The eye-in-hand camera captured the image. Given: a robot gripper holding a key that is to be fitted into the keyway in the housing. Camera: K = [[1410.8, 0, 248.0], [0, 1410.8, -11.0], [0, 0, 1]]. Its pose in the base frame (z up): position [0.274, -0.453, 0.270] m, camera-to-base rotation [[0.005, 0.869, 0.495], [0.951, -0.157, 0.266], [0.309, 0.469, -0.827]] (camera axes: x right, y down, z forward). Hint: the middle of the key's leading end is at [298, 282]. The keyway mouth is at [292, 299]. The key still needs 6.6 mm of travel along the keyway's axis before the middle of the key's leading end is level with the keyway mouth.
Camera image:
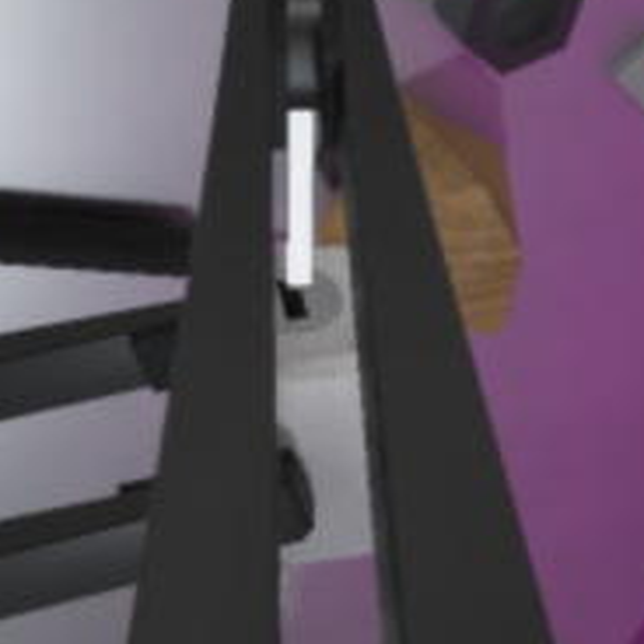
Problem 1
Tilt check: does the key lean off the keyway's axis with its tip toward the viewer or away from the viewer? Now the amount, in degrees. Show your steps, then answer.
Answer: If it were straight, the key would be seen about 49° from end-on
It's seen about 49° from end-on
Its rear end leans 49 - 49 = 0°
Answer: 0°
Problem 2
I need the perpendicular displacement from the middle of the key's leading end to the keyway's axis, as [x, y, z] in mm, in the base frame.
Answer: [0.0, 0.7, -4.2]
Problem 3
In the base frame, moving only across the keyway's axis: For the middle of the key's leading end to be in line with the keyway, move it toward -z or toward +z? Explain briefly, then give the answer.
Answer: Move to the right ≈ -0.8 mm, along [0.00, 0.94, 0.35]
Move away from the viewer ≈ 4.2 mm, along [0.00, 0.35, -0.94]
z: -0.8 × 0.35 + 4.2 × -0.94 = -4.2 mm
Answer: -z
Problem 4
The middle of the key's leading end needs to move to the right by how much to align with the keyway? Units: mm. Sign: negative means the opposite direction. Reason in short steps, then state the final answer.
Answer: Tip at [298, 282], keyway at [292, 299]
Gap along the axis ≈ 6.6 mm
Pushed straight in, it lands at [297, 321]
Its miss has a component of 6.0 px to the right
Scale that way ≈ 7.7 px/mm
Offset = 6.0 / 7.7 = 0.8 mm
Answer: -0.8
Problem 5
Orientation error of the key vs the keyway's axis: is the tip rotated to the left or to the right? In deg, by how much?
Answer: 0°
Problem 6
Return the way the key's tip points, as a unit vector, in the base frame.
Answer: [1.00, 0.00, 0.01]
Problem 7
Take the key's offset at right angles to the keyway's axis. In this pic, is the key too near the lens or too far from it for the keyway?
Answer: Too near
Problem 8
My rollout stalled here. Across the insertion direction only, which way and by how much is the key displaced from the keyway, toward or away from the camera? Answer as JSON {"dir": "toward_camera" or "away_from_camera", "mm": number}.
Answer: {"dir": "toward_camera", "mm": 4.2}
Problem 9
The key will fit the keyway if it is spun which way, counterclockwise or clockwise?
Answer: counterclockwise
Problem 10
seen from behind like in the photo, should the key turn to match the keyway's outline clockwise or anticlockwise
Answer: anticlockwise
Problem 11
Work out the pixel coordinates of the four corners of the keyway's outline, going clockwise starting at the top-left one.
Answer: [275, 280], [297, 277], [309, 318], [286, 321]
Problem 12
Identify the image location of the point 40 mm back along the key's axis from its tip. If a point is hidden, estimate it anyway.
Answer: [300, 7]
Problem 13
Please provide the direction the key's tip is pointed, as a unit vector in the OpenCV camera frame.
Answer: [0.01, 0.87, 0.49]
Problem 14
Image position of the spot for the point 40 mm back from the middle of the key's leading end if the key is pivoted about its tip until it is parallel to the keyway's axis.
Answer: [302, 9]
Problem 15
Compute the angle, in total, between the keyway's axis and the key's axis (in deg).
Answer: 1°
